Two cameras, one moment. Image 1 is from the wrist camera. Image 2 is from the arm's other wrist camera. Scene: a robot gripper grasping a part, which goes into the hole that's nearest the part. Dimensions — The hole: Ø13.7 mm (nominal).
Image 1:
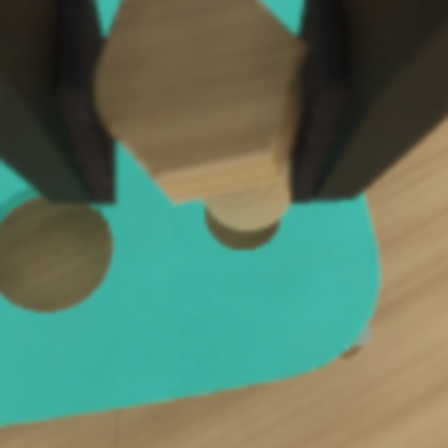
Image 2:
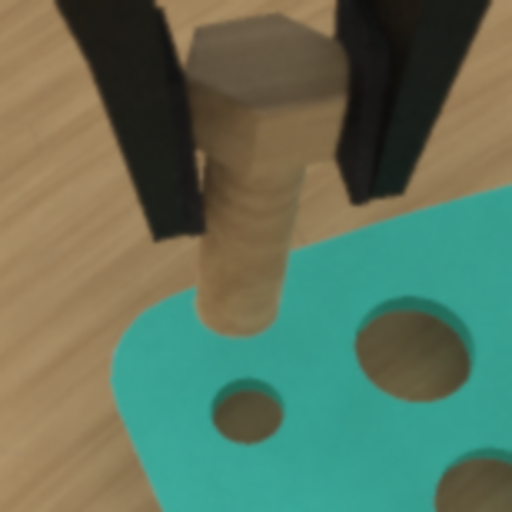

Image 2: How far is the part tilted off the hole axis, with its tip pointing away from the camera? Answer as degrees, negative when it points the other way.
-8
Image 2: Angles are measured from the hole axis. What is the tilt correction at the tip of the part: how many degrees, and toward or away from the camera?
8° away from the camera
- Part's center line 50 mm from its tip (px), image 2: (268, 61)
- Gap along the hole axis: 32 mm
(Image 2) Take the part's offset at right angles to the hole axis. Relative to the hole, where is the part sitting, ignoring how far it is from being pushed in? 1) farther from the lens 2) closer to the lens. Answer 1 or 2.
1
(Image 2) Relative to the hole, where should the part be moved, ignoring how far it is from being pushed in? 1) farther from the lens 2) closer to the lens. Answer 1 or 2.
2
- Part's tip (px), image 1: (248, 184)
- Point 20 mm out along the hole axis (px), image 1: (247, 175)
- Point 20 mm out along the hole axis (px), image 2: (243, 366)
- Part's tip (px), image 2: (236, 304)
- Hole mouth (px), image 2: (247, 410)
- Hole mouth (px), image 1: (243, 213)
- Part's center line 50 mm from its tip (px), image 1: (194, 73)
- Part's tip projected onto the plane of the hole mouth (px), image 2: (244, 385)
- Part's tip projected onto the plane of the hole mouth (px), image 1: (240, 243)
